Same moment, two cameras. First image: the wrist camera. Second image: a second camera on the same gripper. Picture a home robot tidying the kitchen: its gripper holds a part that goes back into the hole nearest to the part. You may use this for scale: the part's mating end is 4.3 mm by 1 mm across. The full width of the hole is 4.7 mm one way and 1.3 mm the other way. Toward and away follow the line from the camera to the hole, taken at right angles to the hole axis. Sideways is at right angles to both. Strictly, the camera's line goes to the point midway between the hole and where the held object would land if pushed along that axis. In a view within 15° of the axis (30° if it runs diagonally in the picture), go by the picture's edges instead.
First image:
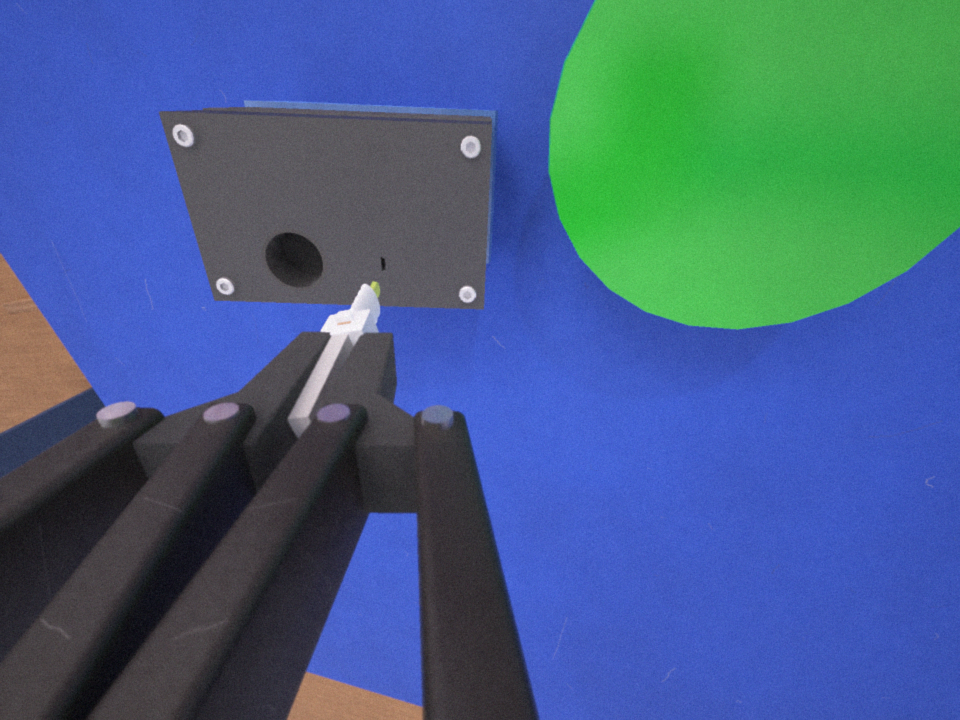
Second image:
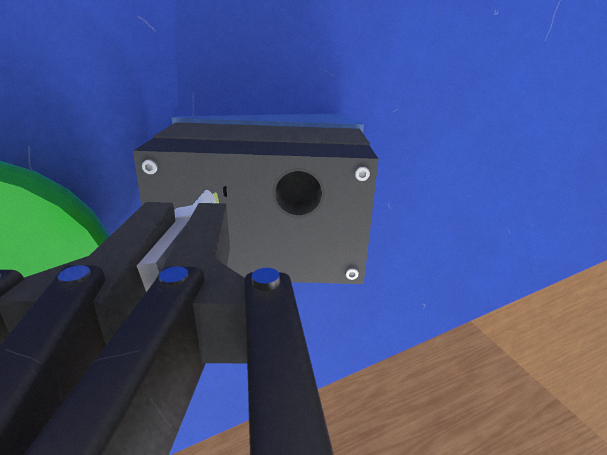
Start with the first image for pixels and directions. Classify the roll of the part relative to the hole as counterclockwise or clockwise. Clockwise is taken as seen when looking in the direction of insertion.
Counterclockwise

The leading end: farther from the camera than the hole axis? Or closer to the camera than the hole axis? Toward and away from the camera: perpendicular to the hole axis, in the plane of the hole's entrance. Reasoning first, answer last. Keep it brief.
The first image: leading end at x=378, y=284, hole at x=383, y=263
The second image: leading end at x=217, y=196, hole at x=225, y=191
Let g be the gap along the axis, d the offset away from the first image's camera, and s the offset to the right in the first image
s ≈ 1.7 mm
In the first image it looks 5.9 mm out along the axis: 0.37 g + 0.93 d - 0.02 s = 5.9
In the second image it looks 2.8 mm out along the axis: 0.38 g - 0.92 d - 0.06 s = 2.8
Solving: g = 11.8 mm, d = 1.7 mm
Answer: Farther

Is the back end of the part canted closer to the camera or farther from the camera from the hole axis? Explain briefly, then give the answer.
Leading end at x=378, y=284
30 mm back along its center line: x=352, y=340
If it were straight, that would be at x=352, y=331
The difference has a component of 7.1 px farther from the camera
At about 3.68 px/mm, that's 7.1 / 3.68 = 1.9 mm
Its back end leans asin(1.9 / 30) = 4° that way, so its leading end points closer to the camera
Answer: Farther

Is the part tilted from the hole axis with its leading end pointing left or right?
Left

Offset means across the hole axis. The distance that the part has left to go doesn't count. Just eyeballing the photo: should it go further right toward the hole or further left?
It should go further left.
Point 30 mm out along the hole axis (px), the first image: x=360, y=302
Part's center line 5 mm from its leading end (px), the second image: x=214, y=200
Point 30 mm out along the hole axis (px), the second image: x=207, y=225
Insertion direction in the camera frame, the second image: [-0.01, -0.42, 0.91]
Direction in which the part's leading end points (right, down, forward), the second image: [-0.01, -0.36, 0.93]
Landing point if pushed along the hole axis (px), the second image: x=223, y=185
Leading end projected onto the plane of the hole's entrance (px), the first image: x=385, y=271
